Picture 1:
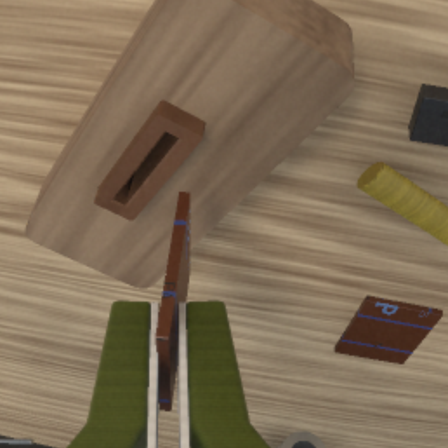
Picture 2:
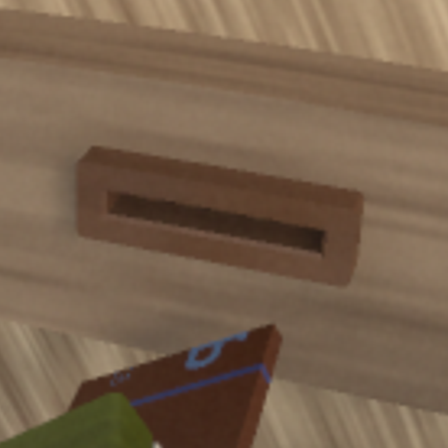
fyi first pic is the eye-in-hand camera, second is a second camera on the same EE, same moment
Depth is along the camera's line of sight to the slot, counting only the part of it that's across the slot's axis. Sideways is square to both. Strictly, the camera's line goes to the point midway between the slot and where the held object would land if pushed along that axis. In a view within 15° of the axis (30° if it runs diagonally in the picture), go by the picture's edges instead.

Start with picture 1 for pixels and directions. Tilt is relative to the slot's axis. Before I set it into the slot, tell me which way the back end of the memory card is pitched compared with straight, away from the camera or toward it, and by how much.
Toward the camera by 5.1°

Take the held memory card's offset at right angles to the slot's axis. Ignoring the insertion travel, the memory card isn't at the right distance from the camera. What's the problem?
It's too far from the camera.

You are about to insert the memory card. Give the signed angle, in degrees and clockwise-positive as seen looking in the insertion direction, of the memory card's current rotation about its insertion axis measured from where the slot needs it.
-29.3°

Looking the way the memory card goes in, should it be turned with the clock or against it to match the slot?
With it

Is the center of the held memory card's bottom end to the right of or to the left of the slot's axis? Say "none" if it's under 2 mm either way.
Right

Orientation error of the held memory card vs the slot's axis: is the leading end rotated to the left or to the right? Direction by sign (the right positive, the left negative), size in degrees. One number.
-2.3

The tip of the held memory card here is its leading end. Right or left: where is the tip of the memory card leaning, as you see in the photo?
left
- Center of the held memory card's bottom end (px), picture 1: (184, 235)
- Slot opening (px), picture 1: (143, 172)
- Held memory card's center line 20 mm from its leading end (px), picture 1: (172, 319)
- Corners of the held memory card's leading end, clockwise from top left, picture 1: (179, 190), (190, 191), (189, 275), (179, 274)
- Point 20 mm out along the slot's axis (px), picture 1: (122, 252)
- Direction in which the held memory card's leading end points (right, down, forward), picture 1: [0.12, -0.73, 0.67]
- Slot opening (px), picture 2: (210, 223)
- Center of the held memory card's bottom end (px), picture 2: (179, 360)
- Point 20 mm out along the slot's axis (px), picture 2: (149, 320)
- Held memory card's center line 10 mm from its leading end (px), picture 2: (156, 417)
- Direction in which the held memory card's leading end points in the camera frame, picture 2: [0.27, -0.54, 0.80]
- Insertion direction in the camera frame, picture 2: [0.36, -0.51, 0.78]
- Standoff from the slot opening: 10.3 mm
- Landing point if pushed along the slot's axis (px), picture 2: (207, 310)
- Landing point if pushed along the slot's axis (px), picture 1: (193, 196)

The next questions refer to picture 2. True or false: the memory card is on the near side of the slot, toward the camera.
False

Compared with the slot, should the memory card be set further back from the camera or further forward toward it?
Further forward
